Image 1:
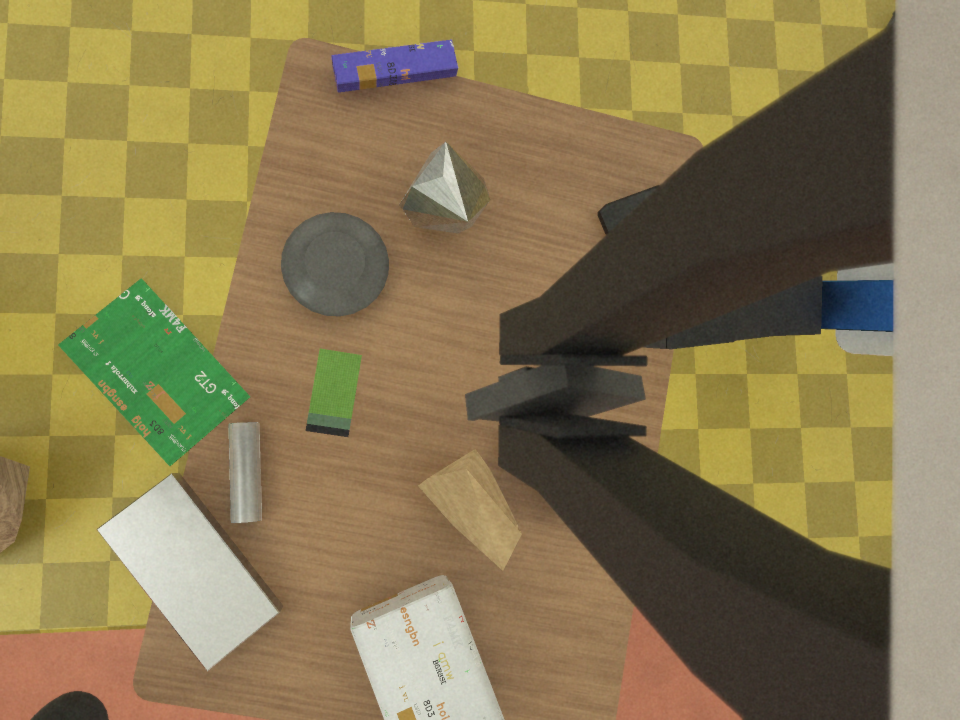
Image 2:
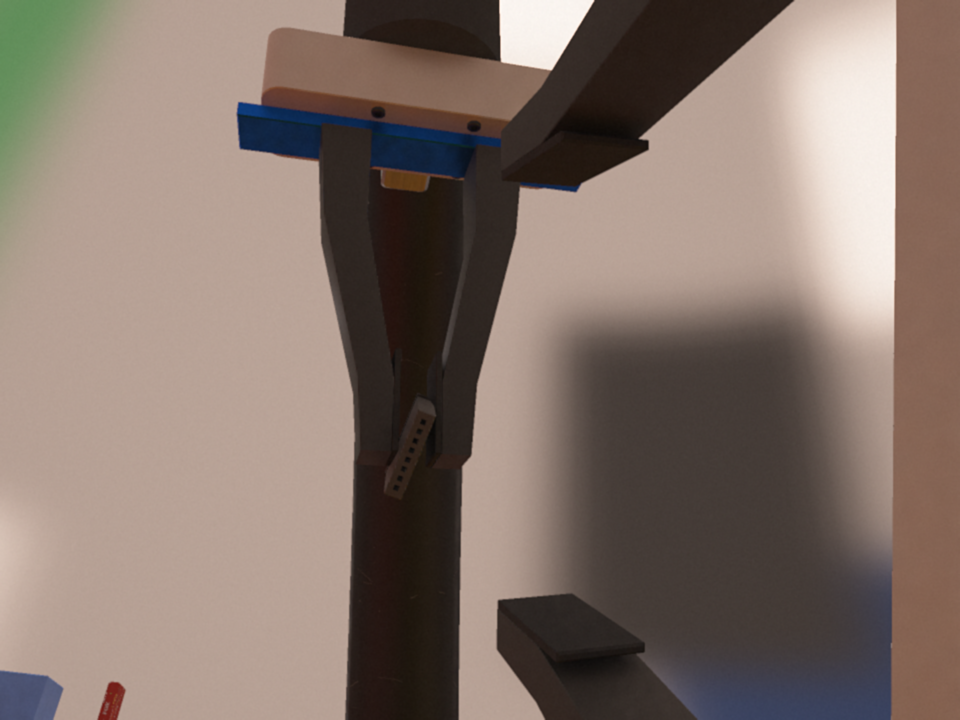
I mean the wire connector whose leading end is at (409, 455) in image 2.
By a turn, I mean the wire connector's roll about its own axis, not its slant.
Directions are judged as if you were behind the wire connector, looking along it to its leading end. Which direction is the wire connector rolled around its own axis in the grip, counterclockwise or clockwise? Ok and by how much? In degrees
counterclockwise, 17°

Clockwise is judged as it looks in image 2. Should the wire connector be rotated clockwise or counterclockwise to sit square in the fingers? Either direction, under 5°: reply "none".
counterclockwise
